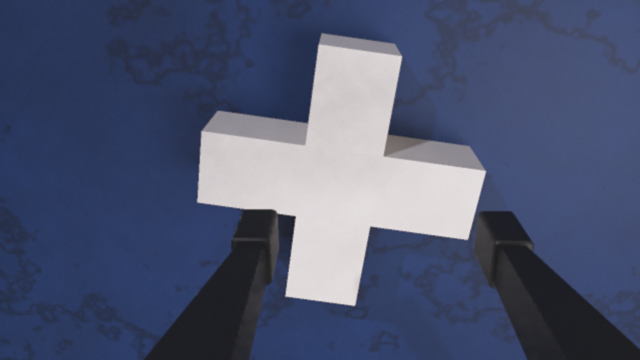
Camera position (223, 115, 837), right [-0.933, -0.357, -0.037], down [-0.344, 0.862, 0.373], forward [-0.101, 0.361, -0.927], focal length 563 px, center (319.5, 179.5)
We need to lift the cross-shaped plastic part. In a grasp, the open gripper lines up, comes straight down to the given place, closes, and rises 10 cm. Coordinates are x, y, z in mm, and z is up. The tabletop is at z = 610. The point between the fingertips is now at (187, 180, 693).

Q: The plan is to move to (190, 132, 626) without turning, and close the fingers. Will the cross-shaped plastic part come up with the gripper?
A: No.

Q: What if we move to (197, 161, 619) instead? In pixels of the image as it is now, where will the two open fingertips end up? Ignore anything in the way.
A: (290, 97) and (432, 97)

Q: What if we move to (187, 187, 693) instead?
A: (270, 250) and (462, 252)

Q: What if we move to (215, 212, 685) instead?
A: (163, 273) and (340, 275)

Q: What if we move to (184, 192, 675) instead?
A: (279, 238) and (453, 239)

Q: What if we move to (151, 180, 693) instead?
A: (392, 271) and (587, 273)

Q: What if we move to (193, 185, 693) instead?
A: (254, 238) and (449, 240)

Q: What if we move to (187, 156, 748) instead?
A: (289, 260) and (602, 263)
